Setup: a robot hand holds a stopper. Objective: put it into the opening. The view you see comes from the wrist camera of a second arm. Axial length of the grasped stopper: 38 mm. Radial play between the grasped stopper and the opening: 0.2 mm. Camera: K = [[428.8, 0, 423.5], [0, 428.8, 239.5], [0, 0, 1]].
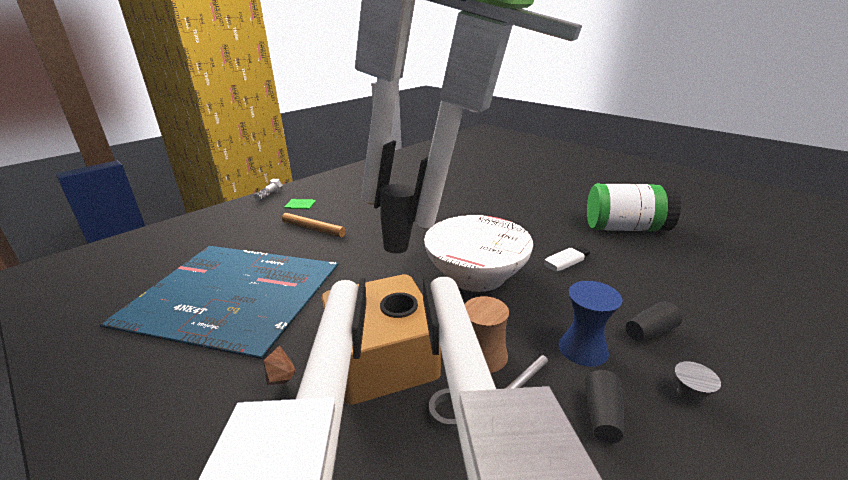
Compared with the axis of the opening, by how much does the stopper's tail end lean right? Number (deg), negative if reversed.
+5
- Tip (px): [395, 247]
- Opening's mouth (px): [398, 303]
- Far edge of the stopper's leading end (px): [395, 242]
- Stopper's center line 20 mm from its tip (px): [397, 218]
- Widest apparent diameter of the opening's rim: 30 px
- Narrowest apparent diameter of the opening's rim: 18 px
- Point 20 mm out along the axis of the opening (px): [397, 278]
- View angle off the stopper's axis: 61°
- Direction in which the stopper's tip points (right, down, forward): [-0.07, 0.88, 0.46]
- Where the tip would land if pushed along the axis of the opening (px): [398, 303]
